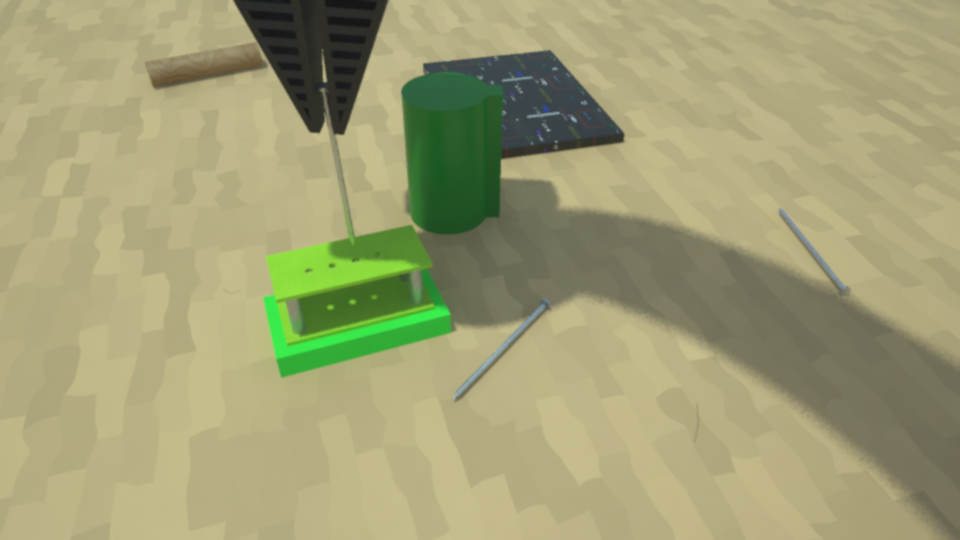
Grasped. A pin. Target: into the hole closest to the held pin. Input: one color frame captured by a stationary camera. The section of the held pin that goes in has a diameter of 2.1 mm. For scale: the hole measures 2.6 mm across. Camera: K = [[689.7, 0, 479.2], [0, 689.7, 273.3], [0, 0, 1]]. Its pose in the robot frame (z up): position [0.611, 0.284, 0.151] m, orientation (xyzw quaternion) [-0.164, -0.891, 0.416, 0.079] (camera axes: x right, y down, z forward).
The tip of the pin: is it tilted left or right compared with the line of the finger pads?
Right
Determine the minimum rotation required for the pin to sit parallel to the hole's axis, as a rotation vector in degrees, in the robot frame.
[-1, -2, 0]
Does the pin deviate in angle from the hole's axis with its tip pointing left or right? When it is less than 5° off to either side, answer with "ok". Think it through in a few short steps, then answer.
Tip at (353, 246)
50 mm back along its center line: (329, 121)
If it were straight, that would be at (335, 121)
The difference has a component of 5.8 px left
At about 3.2 px/mm, that's 5.8 / 3.2 = 1.8 mm
Its tail end leans asin(1.8 / 50) = 2° that way, so its tip points right
Final answer: ok
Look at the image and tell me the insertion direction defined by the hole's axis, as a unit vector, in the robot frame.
[0.00, 0.00, -1.00]
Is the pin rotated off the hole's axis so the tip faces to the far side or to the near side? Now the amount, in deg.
1° to the near side
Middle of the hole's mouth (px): (355, 259)
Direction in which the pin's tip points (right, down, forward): [0.03, 0.77, 0.64]
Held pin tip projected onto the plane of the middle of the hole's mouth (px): (355, 259)
